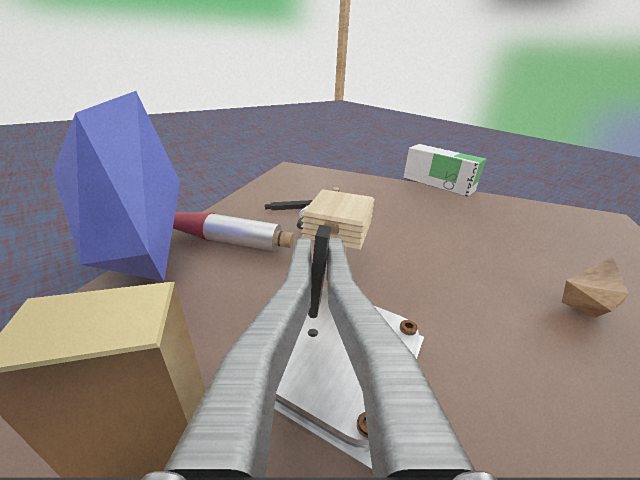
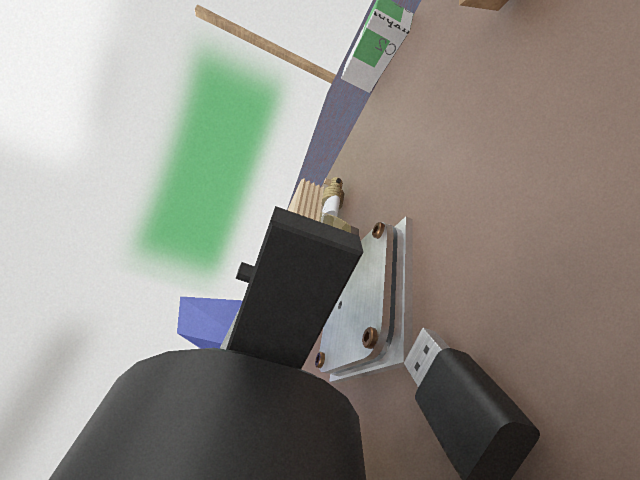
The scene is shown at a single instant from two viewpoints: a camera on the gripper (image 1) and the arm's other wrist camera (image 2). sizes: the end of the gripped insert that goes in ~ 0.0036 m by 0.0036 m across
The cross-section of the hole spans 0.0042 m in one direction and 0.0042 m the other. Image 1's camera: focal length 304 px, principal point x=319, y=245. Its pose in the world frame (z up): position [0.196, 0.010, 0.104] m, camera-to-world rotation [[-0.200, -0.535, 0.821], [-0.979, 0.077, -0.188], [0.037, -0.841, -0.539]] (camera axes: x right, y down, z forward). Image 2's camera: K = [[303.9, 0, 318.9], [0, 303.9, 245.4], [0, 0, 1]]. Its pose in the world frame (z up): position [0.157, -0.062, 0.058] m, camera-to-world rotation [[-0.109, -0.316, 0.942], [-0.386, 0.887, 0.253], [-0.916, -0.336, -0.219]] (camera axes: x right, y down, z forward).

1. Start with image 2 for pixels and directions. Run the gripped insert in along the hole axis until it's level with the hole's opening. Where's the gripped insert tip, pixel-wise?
x=339, y=304
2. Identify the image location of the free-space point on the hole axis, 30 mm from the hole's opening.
x=277, y=284
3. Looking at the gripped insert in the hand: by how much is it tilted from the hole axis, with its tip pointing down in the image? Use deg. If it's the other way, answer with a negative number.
1
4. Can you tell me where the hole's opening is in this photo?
x=340, y=305
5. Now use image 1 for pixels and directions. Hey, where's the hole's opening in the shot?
x=313, y=332
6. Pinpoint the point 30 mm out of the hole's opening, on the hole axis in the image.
x=315, y=272
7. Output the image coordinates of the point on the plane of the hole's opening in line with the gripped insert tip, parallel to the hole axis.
x=312, y=331
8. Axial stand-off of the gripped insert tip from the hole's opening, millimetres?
9 mm
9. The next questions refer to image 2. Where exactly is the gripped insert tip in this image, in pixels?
x=320, y=298
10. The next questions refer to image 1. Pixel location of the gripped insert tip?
x=313, y=314
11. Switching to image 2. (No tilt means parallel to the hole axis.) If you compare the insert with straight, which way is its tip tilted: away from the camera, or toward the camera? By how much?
Away from the camera, 5 degrees
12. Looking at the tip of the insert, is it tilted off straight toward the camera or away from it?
Away
